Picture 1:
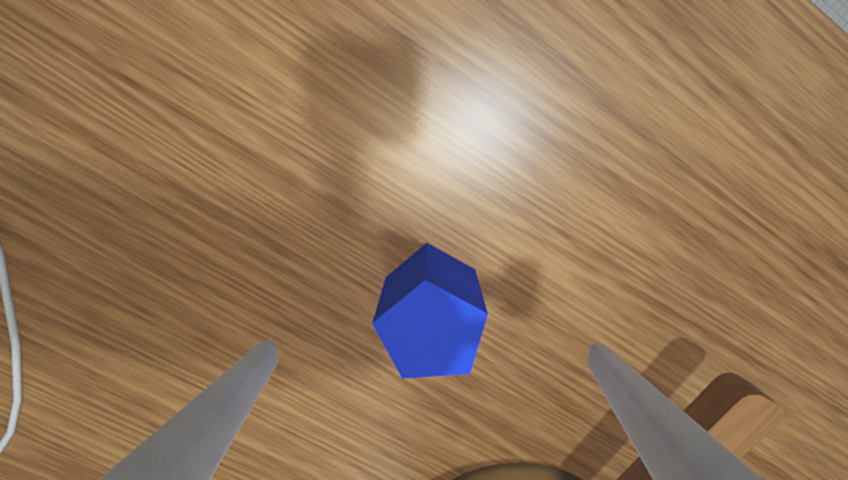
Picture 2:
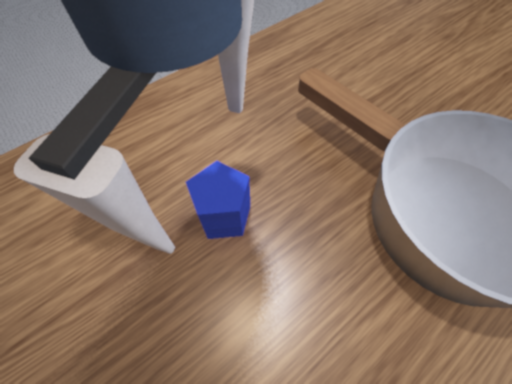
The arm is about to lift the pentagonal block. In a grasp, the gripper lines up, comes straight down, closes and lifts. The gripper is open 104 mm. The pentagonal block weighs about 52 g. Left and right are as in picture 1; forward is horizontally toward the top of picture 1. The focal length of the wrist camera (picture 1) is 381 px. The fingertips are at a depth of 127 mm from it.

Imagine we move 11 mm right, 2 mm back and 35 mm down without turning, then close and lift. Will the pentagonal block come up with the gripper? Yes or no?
Yes

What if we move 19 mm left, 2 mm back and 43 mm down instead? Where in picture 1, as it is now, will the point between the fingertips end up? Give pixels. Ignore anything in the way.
(388, 300)

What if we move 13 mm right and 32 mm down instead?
(464, 308)
